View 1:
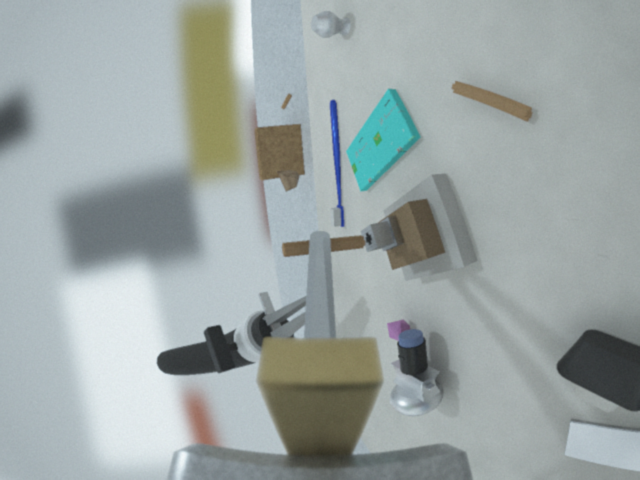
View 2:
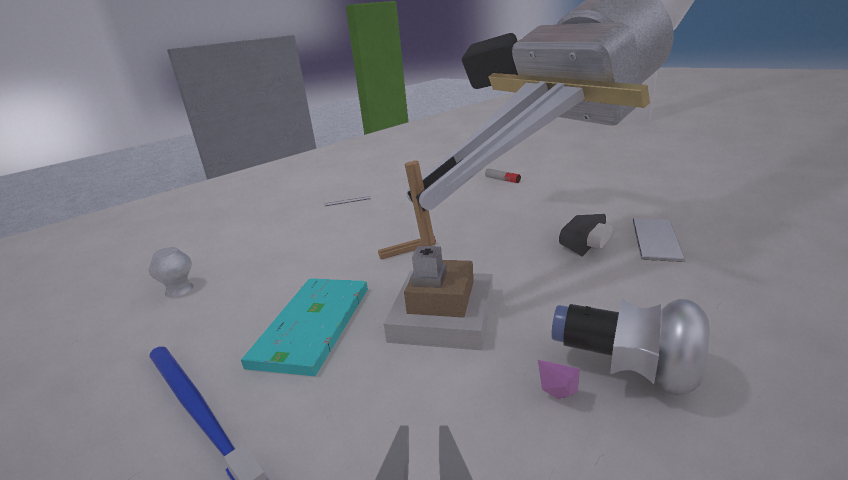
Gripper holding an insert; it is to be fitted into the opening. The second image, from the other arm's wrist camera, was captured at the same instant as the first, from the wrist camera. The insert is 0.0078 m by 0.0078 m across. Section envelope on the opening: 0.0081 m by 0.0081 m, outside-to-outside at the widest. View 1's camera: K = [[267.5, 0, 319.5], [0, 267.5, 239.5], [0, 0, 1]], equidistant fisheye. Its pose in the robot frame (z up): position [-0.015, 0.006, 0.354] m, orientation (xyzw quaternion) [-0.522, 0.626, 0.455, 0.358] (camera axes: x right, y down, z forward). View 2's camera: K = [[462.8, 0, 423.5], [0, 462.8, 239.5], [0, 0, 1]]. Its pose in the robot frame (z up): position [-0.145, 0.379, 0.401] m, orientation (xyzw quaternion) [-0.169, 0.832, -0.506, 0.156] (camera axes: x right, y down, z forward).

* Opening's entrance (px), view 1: (368, 238)
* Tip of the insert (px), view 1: (362, 241)
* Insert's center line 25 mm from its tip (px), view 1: (325, 245)
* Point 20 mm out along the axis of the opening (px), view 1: (341, 245)
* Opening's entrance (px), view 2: (426, 251)
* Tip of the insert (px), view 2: (428, 242)
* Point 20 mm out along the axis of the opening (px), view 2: (423, 222)
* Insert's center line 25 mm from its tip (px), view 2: (420, 204)
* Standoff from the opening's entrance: 0.005 m
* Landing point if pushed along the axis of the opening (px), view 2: (429, 250)
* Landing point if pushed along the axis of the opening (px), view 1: (370, 239)
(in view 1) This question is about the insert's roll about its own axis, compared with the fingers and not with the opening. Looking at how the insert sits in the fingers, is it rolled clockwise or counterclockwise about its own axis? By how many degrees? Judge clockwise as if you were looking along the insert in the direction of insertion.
Hard to tell from this view: somewhere between 9° counterclockwise and 40° counterclockwise. I'd look again from closer, or from another side.
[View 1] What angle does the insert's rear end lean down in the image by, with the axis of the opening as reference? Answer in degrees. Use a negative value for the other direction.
-6
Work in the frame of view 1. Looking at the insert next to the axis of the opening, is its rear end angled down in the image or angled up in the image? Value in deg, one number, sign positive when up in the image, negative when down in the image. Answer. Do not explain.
6
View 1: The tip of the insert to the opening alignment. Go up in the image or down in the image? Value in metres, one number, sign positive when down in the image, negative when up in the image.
-0.001
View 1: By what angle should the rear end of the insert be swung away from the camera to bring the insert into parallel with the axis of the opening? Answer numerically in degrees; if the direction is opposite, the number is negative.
-1
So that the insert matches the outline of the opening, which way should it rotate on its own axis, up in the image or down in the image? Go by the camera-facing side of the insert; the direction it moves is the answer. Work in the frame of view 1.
Up
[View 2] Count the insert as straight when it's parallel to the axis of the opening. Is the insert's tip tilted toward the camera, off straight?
Yes.
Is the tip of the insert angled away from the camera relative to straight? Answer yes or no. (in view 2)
no
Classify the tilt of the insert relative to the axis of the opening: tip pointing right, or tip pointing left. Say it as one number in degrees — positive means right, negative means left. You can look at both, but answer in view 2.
6
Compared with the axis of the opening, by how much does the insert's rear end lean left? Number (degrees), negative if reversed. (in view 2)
6
